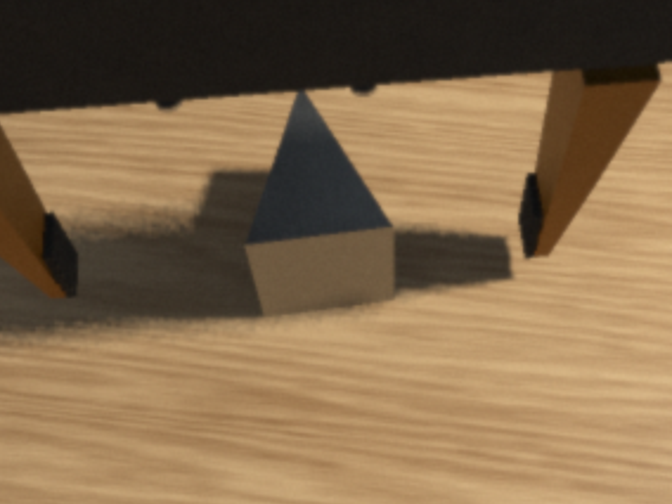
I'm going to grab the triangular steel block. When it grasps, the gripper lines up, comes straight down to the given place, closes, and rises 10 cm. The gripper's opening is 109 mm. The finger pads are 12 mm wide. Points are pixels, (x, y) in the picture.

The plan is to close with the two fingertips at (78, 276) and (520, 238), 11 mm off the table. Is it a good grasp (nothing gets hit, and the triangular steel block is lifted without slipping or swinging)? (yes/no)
yes
